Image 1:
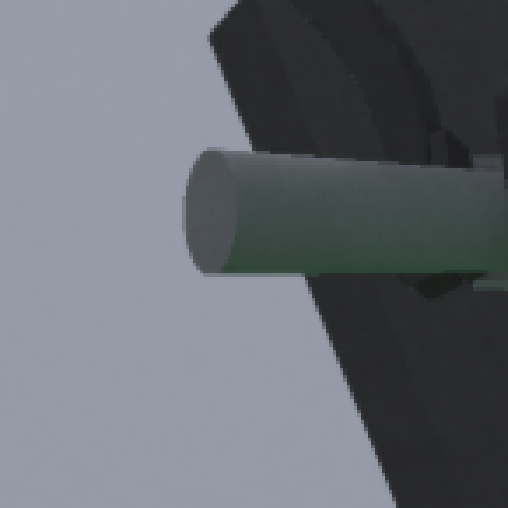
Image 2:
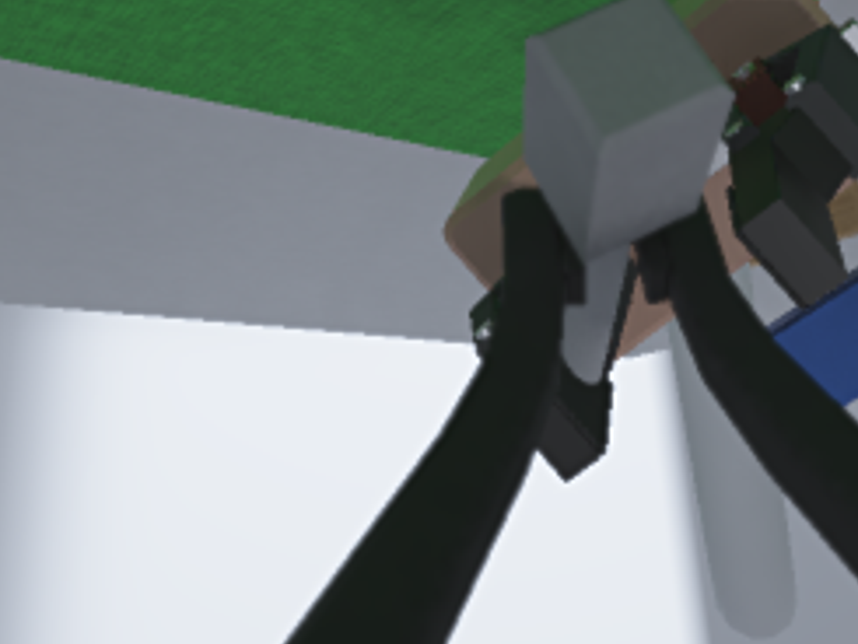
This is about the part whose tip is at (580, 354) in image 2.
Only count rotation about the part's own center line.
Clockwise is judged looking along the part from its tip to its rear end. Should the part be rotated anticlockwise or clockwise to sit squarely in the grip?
anticlockwise
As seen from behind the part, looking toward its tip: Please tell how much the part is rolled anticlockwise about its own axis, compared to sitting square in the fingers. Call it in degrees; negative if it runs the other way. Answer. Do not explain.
25
